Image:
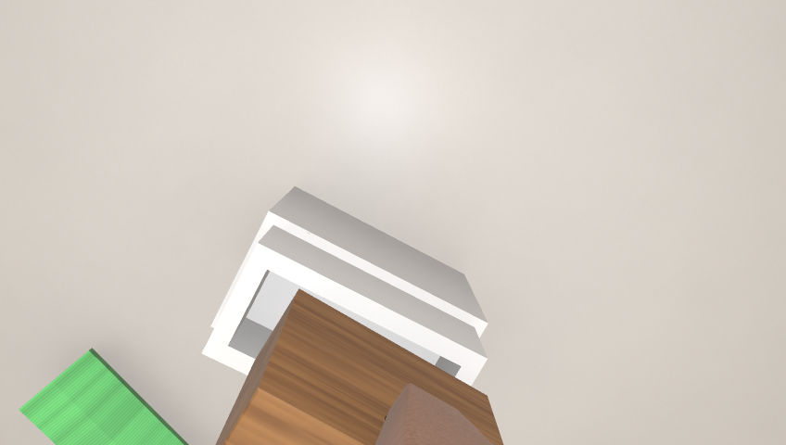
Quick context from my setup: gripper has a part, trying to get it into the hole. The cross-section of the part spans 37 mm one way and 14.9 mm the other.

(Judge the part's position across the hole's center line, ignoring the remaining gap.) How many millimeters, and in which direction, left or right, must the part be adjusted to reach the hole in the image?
4.9 mm, left
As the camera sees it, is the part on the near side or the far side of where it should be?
the far side
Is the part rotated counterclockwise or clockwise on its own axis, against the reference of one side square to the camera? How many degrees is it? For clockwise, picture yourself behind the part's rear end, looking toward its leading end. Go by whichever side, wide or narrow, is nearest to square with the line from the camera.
clockwise, 29.6°
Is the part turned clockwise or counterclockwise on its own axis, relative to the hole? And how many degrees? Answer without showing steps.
clockwise, 3.6°
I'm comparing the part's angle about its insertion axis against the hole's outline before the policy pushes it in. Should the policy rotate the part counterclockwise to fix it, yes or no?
Yes.
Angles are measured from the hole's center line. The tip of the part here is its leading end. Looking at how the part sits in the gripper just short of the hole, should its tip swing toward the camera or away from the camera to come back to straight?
Its tip should swing 1.9° away from the camera.
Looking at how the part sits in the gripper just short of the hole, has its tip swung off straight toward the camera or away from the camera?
Its tip has swung 1.9° toward the camera.
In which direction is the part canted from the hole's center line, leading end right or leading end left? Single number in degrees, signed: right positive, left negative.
0.0
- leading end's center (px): (372, 377)
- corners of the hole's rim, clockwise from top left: (267, 269), (461, 366), (418, 437), (227, 345)
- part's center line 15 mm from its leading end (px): (370, 428)
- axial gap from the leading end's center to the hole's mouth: 3.2 mm
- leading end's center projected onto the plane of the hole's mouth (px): (372, 368)
